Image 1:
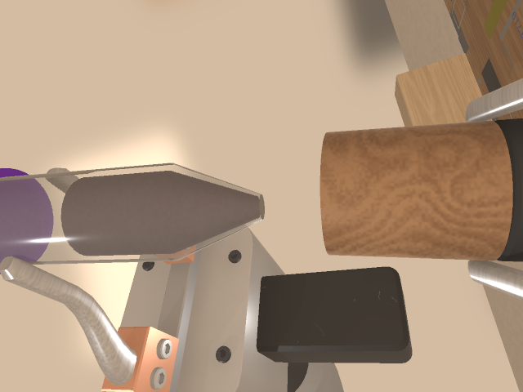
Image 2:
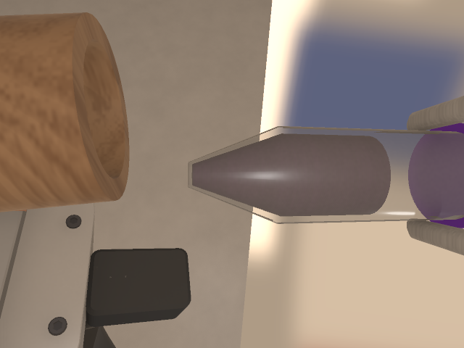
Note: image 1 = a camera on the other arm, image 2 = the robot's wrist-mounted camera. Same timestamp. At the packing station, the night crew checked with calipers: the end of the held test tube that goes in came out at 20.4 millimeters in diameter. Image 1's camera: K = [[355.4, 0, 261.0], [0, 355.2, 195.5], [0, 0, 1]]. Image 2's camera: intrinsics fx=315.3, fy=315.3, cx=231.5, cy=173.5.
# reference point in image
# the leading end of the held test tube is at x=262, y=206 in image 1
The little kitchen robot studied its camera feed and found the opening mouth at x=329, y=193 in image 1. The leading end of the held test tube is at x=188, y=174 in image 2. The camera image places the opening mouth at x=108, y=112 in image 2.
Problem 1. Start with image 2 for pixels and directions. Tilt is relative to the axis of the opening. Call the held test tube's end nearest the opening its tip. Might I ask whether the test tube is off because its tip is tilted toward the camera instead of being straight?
Yes
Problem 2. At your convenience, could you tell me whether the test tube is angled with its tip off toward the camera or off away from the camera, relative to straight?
Toward
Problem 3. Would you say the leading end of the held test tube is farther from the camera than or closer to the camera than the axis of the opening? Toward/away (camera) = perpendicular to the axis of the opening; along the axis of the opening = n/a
Farther
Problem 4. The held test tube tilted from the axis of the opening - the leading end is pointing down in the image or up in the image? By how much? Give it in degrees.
Up, 6°
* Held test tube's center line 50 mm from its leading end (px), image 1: x=47, y=218
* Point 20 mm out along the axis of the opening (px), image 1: x=248, y=195
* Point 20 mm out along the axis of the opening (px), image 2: x=233, y=103
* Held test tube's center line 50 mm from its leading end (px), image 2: x=409, y=175
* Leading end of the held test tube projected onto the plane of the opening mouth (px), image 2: x=131, y=180
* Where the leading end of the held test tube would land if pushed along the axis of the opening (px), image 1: x=318, y=206
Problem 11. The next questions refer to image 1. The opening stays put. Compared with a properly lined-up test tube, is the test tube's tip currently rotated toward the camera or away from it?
The tip is rotated 6° away from the camera.
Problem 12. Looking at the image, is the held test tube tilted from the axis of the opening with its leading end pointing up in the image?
Yes
